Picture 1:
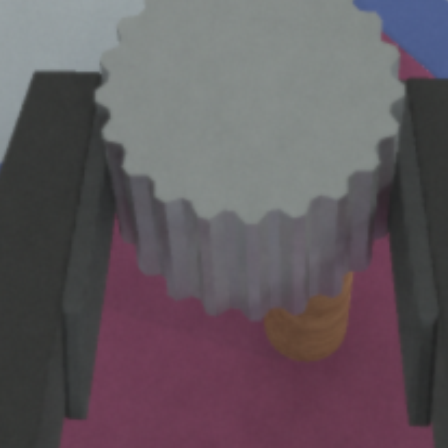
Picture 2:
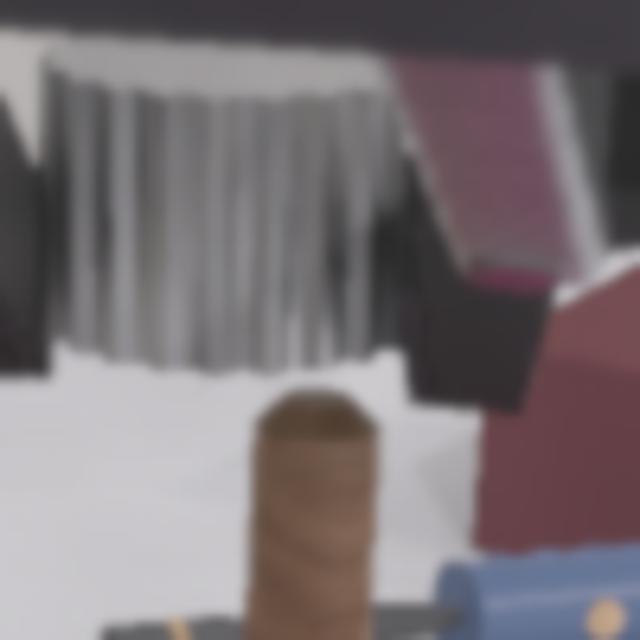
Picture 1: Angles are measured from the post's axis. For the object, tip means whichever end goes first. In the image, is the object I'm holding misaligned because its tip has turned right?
Yes

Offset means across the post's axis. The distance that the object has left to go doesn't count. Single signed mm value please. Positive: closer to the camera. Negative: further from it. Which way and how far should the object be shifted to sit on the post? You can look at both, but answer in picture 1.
-5

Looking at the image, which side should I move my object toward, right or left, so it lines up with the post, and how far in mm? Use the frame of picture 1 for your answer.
Right, 5 mm
